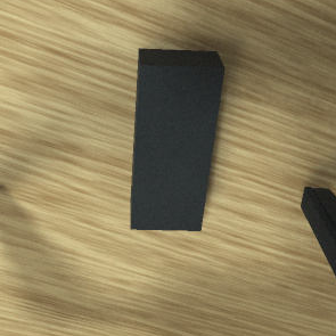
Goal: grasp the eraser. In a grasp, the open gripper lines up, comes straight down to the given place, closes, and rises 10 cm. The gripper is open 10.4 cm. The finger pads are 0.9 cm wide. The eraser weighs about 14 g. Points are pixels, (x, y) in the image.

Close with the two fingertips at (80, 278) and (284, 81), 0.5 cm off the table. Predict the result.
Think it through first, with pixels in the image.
Way in: clear.
The fingers overlap it by 0.8 cm from their tips.
They only catch its edge, so the first finger pushes it aside.
Answer: A finger catches its edge, and pushes it aside.
